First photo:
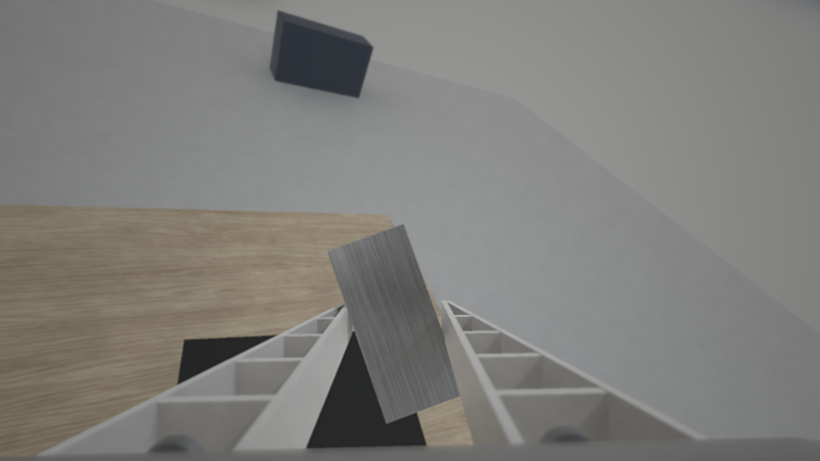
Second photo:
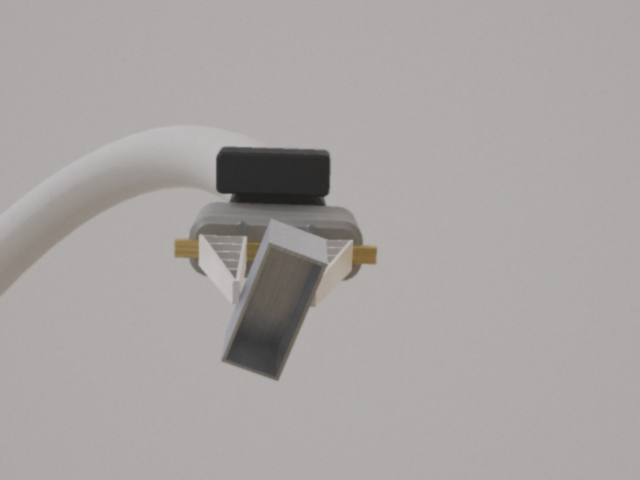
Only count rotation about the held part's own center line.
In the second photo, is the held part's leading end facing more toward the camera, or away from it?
toward

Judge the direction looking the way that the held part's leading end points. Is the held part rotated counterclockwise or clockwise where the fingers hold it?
counterclockwise

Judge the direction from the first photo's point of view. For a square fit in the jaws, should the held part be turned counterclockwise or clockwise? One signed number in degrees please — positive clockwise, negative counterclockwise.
19
